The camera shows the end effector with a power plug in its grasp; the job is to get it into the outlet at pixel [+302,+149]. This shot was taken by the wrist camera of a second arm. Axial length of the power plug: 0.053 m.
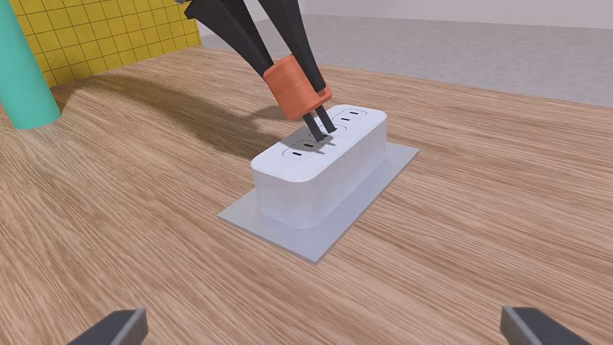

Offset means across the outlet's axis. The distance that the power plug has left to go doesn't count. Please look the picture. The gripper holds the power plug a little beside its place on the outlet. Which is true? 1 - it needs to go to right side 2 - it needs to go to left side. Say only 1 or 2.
2
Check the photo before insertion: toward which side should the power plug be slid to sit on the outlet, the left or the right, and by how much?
The left, 16.1 mm
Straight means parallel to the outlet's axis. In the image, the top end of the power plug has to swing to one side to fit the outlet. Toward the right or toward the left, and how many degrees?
Toward the right, 25°
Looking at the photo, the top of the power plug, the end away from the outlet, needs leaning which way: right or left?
right
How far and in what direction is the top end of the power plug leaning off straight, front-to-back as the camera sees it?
20° away from the camera
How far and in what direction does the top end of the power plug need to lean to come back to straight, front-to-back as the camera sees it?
20° toward the camera
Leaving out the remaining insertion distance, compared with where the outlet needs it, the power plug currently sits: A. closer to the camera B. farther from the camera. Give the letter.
A
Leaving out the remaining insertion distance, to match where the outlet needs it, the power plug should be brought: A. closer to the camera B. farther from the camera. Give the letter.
B
